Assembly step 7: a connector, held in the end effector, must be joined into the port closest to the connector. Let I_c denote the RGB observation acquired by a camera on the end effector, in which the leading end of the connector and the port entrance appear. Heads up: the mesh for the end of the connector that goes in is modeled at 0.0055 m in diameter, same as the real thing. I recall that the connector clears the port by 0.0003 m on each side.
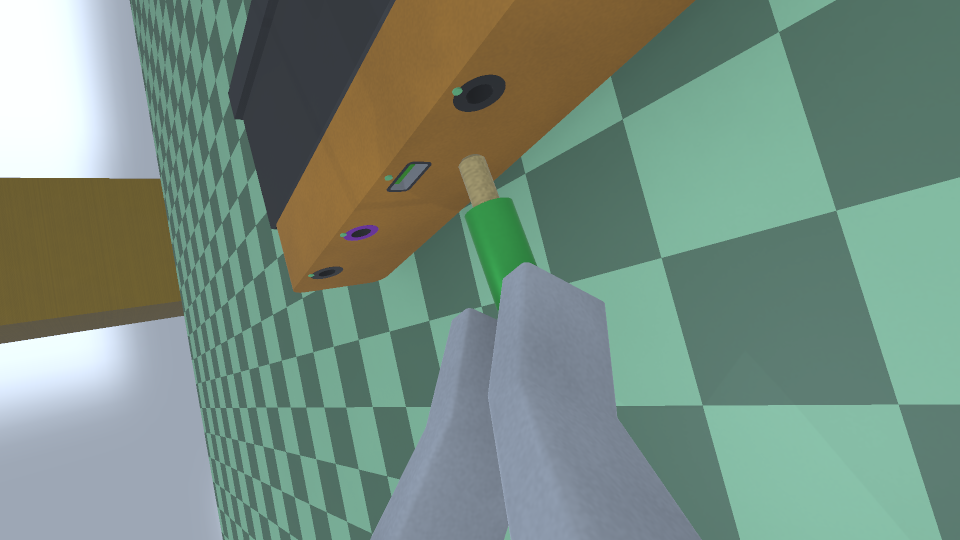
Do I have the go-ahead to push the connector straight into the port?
Not yet. Shift the connector 6.4 mm right and 2.2 mm away from the camera. Then push it straight in.
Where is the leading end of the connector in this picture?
[470, 159]
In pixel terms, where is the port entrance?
[479, 94]
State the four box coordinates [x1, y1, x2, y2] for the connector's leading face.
[461, 153, 479, 164]
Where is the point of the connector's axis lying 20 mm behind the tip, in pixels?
[504, 252]
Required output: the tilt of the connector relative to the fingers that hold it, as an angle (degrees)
37°
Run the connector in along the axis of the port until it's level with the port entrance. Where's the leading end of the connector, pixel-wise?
[448, 100]
